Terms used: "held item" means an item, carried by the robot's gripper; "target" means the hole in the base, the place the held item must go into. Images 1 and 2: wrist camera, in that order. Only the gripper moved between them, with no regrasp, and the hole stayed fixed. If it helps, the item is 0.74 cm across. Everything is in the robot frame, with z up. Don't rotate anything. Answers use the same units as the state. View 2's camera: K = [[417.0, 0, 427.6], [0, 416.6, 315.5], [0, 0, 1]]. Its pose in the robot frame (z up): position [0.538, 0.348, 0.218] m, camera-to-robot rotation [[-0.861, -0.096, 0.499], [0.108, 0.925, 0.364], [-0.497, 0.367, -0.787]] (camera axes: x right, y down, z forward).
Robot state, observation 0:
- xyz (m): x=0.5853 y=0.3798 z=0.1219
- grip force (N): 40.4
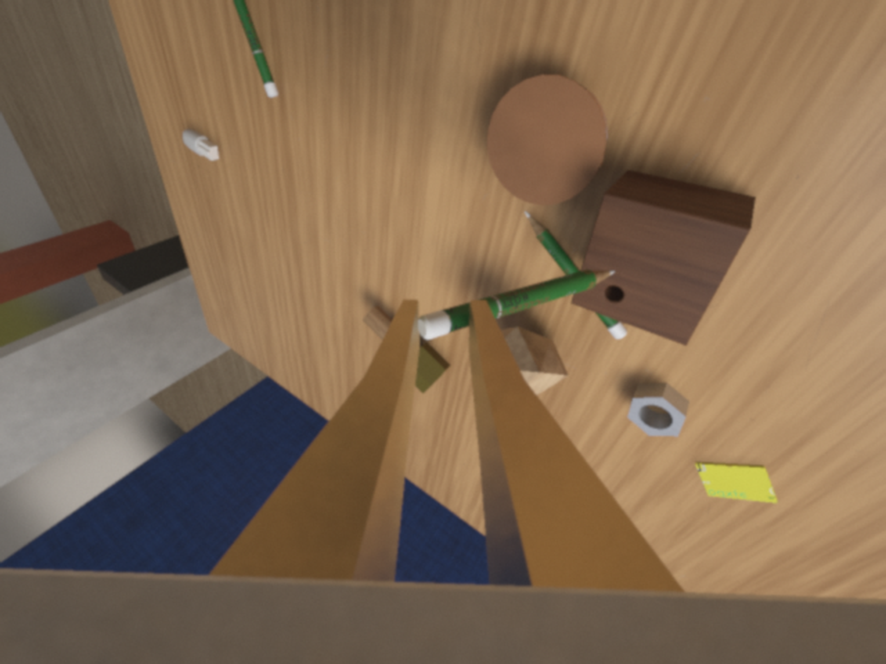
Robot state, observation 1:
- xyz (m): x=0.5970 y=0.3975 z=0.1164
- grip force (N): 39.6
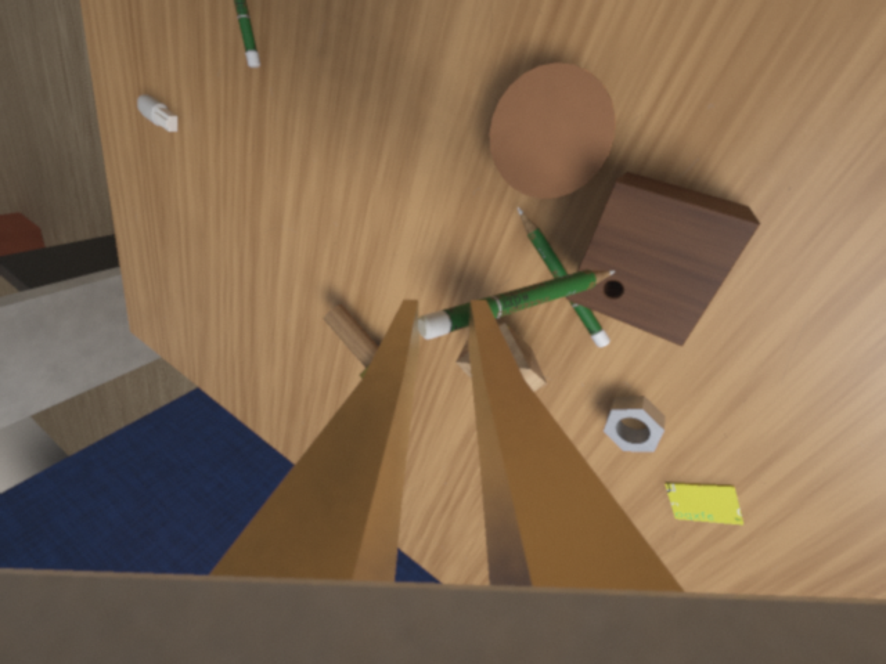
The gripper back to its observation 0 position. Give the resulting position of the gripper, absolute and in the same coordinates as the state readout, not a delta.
x=0.5853 y=0.3798 z=0.1219
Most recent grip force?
39.6 N
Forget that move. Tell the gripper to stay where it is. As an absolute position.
x=0.5970 y=0.3975 z=0.1164
